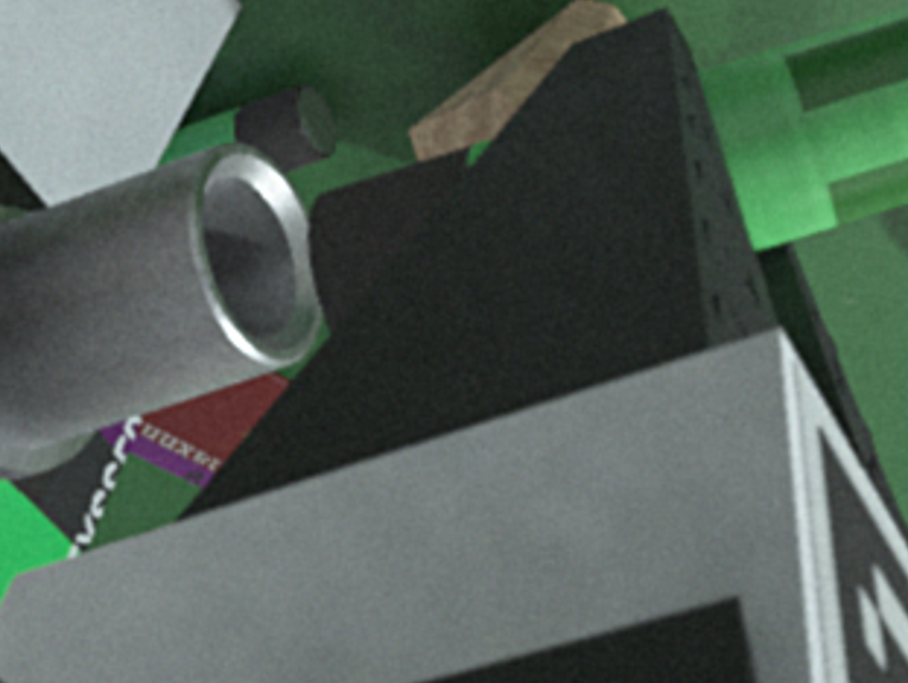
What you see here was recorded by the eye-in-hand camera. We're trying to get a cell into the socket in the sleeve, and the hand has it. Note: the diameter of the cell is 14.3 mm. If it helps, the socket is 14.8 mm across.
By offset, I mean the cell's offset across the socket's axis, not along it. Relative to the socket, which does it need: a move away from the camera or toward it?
away
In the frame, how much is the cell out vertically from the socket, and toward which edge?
4.6 mm, toward the bottom edge
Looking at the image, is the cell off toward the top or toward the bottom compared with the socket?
It's off toward the bottom of the image.
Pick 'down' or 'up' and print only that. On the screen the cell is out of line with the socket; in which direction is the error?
down
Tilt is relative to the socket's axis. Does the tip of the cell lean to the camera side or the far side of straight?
It leans to the camera side, by 7°.
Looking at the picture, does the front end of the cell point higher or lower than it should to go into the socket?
higher
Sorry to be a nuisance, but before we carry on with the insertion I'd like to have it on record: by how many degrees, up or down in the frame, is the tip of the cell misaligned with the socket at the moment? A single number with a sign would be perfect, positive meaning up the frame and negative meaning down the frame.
+2°
